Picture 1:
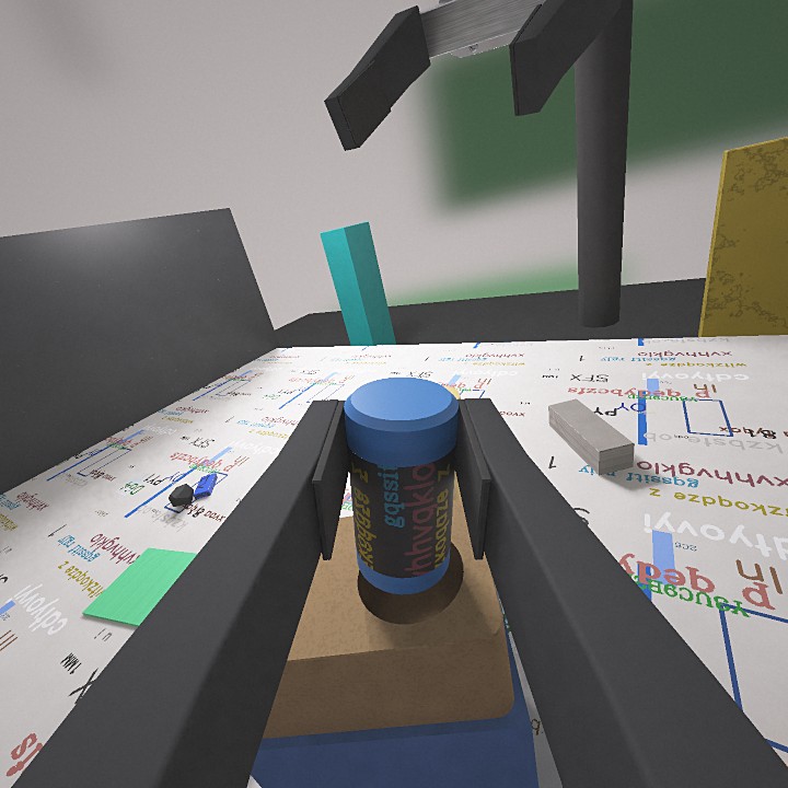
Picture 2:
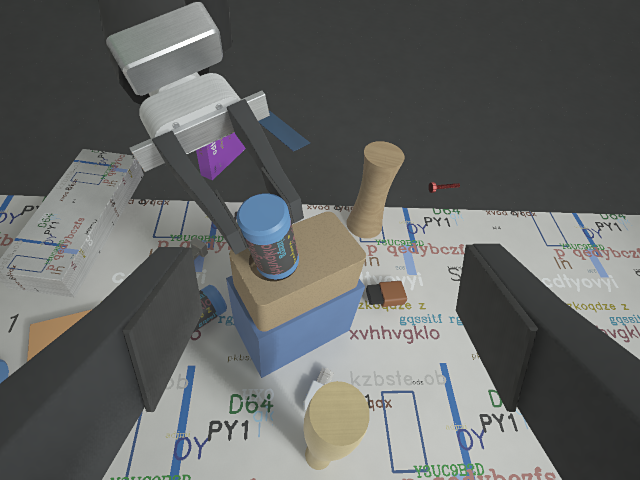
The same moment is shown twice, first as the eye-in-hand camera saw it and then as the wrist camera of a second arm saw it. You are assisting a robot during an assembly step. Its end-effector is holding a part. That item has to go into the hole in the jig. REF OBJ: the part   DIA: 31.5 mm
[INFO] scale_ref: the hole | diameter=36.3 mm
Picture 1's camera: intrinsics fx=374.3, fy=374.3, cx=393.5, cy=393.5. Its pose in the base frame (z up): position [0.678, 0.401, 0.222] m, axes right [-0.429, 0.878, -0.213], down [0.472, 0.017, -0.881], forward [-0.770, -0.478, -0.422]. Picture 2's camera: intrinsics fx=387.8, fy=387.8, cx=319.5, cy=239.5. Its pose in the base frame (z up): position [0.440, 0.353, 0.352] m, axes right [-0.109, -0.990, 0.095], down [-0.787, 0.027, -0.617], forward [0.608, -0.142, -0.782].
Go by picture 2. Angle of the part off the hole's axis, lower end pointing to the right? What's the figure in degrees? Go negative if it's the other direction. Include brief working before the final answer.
Lower end at (277, 261)
50 mm back along its center line: (265, 222)
If it were straight, that would be at (278, 215)
The difference has a component of 13.3 px to the left
At about 1.61 px/mm, that's 13.3 / 1.61 = 8.3 mm
Its back end leans asin(8.3 / 50) = 10° that way, so its lower end points to the right
Answer: 10
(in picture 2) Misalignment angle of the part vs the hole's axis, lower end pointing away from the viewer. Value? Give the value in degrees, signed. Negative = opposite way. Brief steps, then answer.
Lower end at (277, 261)
50 mm back along its center line: (265, 222)
If it were straight, that would be at (278, 215)
The difference has a component of 6.1 px toward the viewer
At about 1.2 px/mm, that's 6.1 / 1.2 = 5.1 mm
Its back end leans asin(5.1 / 50) = 6° that way, so its lower end points away from the viewer
Answer: 6
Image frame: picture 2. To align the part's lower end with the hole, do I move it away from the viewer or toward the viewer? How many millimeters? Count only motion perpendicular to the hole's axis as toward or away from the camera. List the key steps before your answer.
Picture 2: lower end at (277, 261), hole at (273, 260)
Picture 1: lower end at (403, 556), hole at (409, 570)
Let g be the gap along the axis, d the offset away from picture 2's camera, and s the offset to the right in picture 2
s ≈ 3.1 mm
In picture 2 it looks -0.4 mm out along the axis: 0.57 g + 0.82 d - 0.01 s = -0.4
In picture 1 it looks 4.8 mm out along the axis: 0.64 g - 0.58 d + 0.49 s = 4.8
Solving: g = 2.9 mm, d = -2.5 mm
Answer: away, 2.5 mm
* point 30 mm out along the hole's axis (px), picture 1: (390, 503)
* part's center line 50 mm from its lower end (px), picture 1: (401, 431)
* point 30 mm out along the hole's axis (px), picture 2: (273, 235)
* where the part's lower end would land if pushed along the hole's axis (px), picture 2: (277, 263)
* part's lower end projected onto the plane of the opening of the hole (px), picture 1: (404, 562)
